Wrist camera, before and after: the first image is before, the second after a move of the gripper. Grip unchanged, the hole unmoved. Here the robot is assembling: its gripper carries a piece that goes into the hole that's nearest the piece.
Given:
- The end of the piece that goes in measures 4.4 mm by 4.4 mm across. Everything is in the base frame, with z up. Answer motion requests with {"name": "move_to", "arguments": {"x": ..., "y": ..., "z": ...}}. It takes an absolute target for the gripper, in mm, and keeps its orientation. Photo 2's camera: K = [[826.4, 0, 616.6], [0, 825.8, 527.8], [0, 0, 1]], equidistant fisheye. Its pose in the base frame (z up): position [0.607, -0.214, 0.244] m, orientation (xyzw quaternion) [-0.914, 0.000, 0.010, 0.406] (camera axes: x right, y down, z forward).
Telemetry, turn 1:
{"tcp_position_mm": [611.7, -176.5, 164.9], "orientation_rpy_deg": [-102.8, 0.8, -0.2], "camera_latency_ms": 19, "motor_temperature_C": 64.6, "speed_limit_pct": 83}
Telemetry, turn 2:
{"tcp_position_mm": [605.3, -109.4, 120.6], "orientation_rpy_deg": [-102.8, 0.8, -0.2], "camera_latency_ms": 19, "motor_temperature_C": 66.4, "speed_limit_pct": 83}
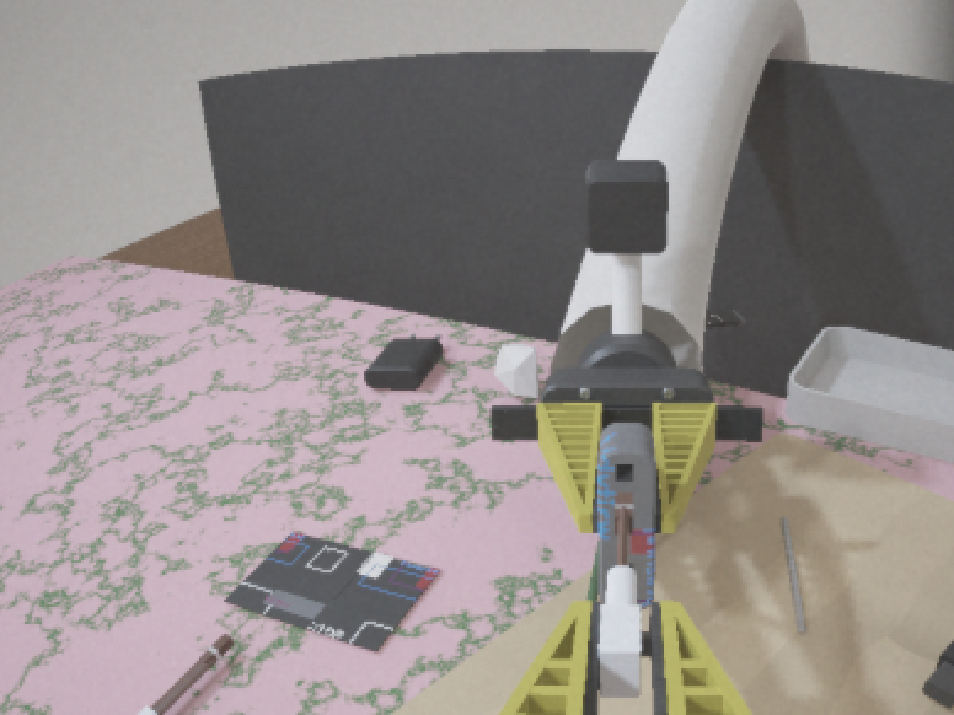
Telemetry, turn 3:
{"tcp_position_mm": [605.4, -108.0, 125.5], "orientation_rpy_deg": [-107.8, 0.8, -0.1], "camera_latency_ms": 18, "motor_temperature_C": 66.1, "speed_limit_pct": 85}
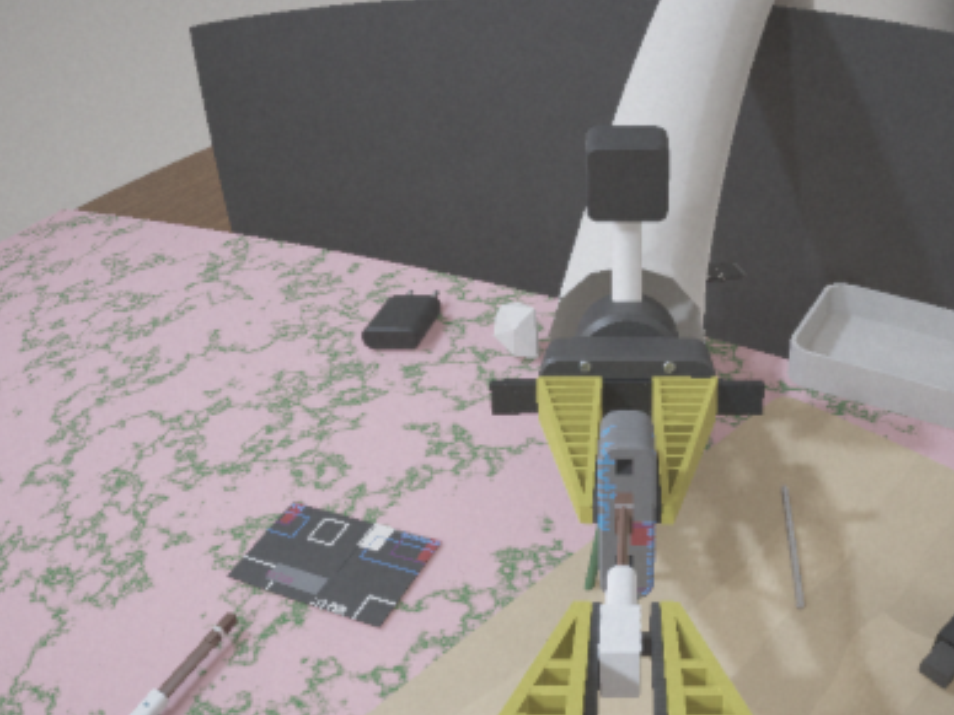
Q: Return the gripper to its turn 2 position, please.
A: {"name": "move_to", "arguments": {"x": 605.3, "y": -109.4, "z": 120.6}}
